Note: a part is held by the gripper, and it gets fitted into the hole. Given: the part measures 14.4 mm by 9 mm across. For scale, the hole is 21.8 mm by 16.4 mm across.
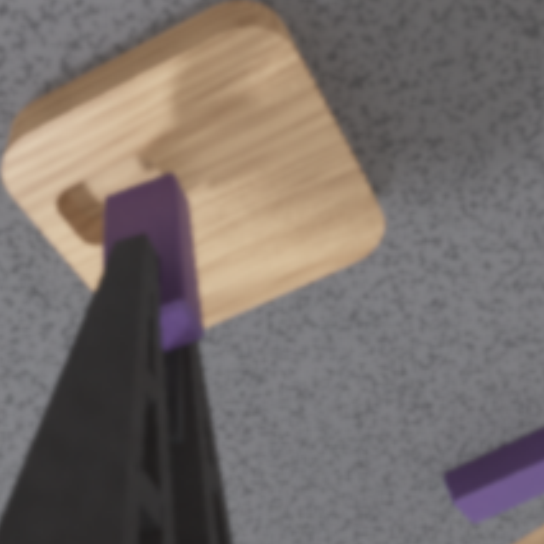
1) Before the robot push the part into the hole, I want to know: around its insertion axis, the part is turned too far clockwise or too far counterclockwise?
Too far clockwise
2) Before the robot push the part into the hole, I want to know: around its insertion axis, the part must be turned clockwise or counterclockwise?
Counterclockwise
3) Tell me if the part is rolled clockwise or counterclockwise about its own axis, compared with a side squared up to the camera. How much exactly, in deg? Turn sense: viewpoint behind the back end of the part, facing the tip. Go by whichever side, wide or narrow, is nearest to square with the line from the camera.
21.6° counterclockwise
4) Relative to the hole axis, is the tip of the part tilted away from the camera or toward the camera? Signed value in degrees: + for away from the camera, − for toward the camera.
-0.3
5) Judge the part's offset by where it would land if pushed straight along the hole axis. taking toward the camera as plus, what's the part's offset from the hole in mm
+3 mm
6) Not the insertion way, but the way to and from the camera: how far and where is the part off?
3 mm too close to the camera
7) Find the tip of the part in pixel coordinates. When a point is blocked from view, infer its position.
(147, 197)
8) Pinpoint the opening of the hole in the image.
(116, 203)
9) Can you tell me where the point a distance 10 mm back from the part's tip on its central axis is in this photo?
(148, 232)
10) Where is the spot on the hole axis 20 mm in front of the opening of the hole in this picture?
(116, 277)
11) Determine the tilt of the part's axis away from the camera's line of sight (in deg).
38.6
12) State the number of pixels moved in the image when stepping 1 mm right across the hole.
5.1
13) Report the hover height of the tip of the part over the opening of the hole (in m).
0.002
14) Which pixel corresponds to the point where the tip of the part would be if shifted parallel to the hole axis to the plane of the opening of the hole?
(146, 190)
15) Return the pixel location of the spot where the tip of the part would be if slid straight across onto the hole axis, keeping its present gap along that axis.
(116, 210)
